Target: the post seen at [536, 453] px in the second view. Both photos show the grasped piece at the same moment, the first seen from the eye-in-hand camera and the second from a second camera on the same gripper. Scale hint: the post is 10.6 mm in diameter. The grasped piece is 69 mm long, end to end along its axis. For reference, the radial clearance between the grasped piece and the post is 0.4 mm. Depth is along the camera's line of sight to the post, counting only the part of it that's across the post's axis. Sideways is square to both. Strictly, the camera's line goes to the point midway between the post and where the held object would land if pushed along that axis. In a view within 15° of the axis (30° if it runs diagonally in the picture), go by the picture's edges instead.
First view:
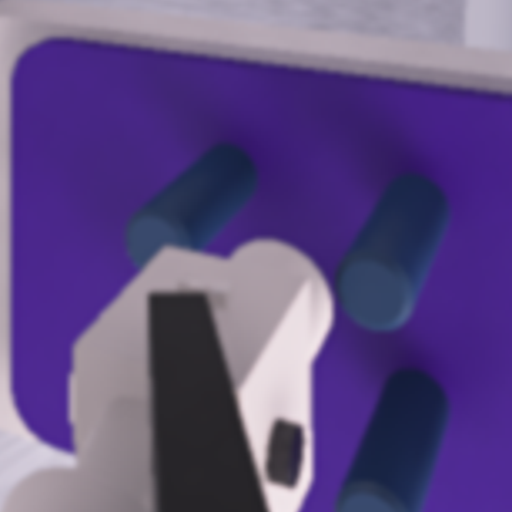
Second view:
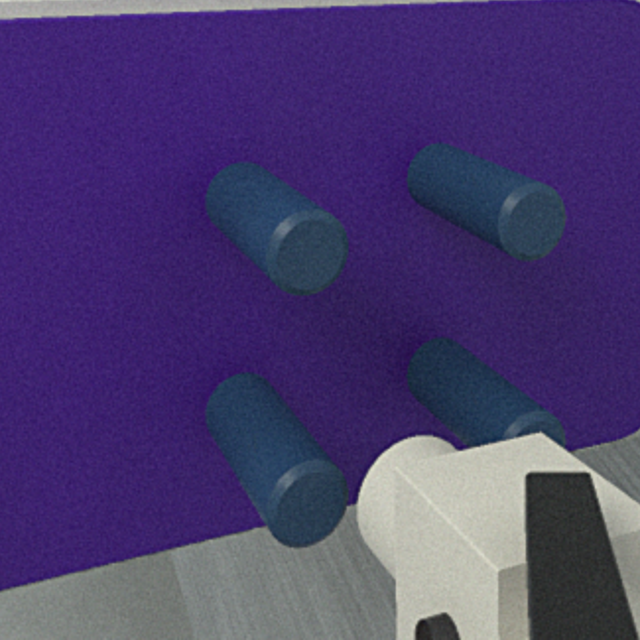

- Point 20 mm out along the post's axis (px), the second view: (619, 523)

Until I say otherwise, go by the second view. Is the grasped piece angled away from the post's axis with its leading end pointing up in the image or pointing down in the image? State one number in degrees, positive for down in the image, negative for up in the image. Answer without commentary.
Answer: 1
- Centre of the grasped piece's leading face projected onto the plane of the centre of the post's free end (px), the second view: (398, 480)
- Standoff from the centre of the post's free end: 4.8 mm
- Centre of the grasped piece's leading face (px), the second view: (413, 497)
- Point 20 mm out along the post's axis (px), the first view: (91, 306)
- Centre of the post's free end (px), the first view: (154, 246)

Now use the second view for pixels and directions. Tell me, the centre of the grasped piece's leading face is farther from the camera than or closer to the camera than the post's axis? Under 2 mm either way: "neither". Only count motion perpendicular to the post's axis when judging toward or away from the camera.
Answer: Closer

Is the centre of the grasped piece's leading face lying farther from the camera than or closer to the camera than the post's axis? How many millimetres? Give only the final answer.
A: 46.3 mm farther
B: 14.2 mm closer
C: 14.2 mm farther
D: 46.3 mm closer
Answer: B
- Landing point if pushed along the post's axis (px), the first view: (287, 280)

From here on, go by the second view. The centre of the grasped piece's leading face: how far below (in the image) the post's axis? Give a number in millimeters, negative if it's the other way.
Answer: 14.2

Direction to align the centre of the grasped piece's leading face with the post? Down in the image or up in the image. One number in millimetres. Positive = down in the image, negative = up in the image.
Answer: -14.2
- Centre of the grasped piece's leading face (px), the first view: (276, 296)
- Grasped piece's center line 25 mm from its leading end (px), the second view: (510, 597)

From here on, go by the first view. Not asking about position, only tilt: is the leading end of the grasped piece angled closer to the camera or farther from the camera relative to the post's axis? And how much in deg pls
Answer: Closer, 2 degrees

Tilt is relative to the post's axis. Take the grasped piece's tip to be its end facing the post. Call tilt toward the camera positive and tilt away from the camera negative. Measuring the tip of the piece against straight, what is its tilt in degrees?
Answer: +2°
